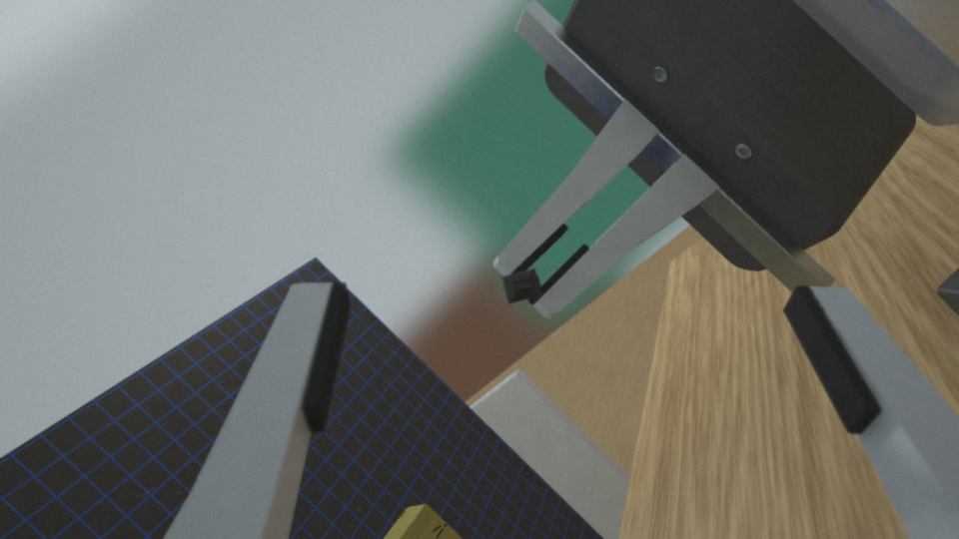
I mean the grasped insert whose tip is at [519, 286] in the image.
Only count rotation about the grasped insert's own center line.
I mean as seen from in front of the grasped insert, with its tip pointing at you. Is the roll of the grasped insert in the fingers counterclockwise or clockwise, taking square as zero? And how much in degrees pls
30.6 deg clockwise
